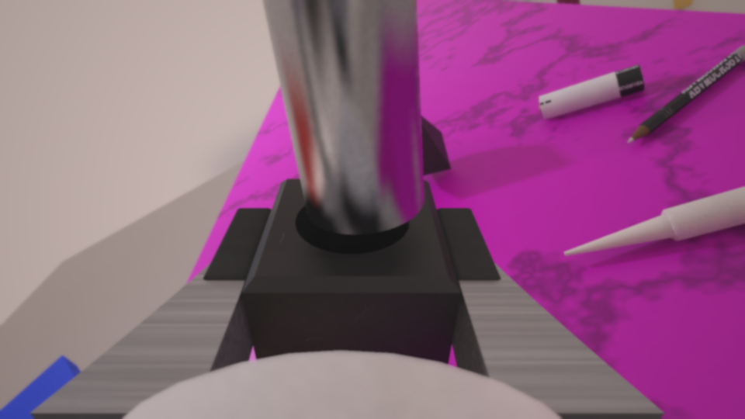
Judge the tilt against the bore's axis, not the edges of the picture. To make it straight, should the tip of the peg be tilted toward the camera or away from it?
The tip should be tilted 1.7° away from the camera.

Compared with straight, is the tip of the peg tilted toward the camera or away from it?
The tip is tilted 1.7° toward the camera.

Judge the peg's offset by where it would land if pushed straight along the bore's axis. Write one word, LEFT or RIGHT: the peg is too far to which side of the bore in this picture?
RIGHT

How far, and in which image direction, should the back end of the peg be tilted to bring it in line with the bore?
6.3° to the right

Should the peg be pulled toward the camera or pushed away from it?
pushed

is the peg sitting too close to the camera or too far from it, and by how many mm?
too close to the camera, 3.3 mm

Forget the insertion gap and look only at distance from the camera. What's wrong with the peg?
Too close to the camera.
